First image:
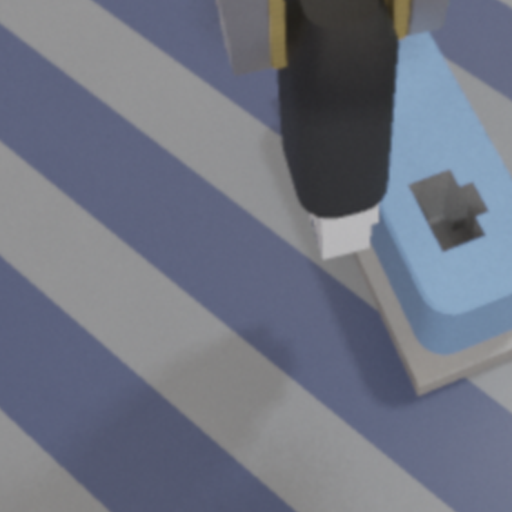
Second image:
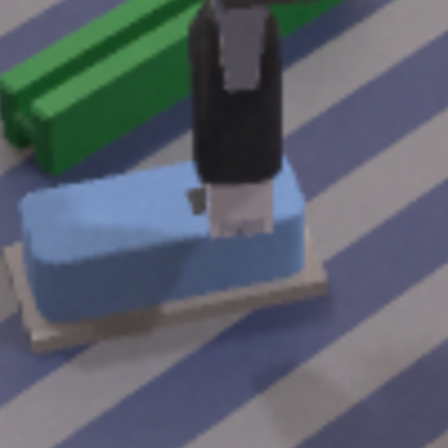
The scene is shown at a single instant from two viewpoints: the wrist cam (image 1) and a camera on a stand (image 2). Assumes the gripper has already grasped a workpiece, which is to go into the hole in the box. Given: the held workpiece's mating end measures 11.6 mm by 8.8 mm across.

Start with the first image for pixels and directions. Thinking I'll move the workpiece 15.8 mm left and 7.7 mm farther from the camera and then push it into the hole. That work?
Not yet. That move goes the wrong way. Turn the workpiece 7° counterclockwise, as seen from its upper end. Shift the workpiece 15.8 mm right and 7.7 mm farther from the camera. Then guide it straight in.
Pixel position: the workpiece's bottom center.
[334, 217]
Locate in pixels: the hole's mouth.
[446, 209]
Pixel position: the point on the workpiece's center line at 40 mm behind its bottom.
[334, 52]
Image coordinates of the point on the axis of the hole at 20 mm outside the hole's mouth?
[457, 140]
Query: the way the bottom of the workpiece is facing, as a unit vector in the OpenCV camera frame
[0.00, 0.57, 0.82]
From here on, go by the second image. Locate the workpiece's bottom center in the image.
[239, 223]
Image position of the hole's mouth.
[220, 196]
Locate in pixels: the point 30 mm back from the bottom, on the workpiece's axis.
[236, 102]
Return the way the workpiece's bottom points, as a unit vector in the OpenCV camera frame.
[-0.03, 0.65, 0.76]
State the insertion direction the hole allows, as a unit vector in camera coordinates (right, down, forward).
[-0.03, 0.65, 0.76]
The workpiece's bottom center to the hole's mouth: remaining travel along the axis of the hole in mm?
9.4 mm
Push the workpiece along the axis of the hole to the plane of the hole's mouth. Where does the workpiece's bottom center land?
[240, 260]
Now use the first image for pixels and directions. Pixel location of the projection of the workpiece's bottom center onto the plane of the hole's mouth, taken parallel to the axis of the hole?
[334, 247]
